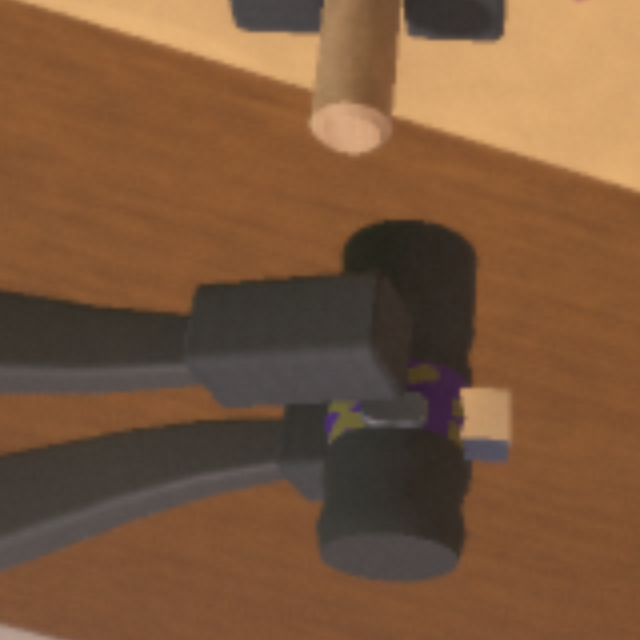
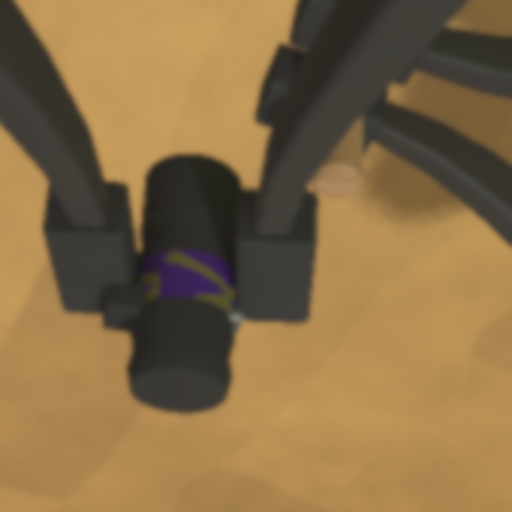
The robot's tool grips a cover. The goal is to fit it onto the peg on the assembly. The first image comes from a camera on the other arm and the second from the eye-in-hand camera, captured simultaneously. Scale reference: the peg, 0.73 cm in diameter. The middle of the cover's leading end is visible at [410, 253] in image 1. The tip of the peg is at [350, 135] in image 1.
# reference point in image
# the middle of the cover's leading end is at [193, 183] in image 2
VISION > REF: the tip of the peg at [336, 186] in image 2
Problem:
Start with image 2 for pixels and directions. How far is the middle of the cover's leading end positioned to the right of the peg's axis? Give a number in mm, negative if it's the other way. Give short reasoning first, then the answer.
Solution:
Leading end at [193, 183], peg at [336, 186]
Gap along the axis ≈ 0.6 mm
Pushed straight on, it lands at [194, 179]
Its miss has a component of 142.1 px to the left
Scale that way ≈ 7.2 px/mm
Offset = 142.1 / 7.2 = 19.7 mm
Answer: -19.7
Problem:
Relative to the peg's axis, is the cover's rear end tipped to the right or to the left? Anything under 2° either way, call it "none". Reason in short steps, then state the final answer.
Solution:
Leading end at [193, 183]
30 mm back along its center line: [179, 376]
If it were straight, that would be at [179, 376]
The difference has a component of 0.0 px to the right
At about 7.75 px/mm, that's 0.0 / 7.75 = 0.0 mm
Its rear end leans asin(0.0 / 30) = 0° that way
Answer: none
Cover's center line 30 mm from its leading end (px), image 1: [391, 534]
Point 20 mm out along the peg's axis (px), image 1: [331, 330]
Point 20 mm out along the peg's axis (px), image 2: [333, 311]
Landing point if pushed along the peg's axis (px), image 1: [410, 248]
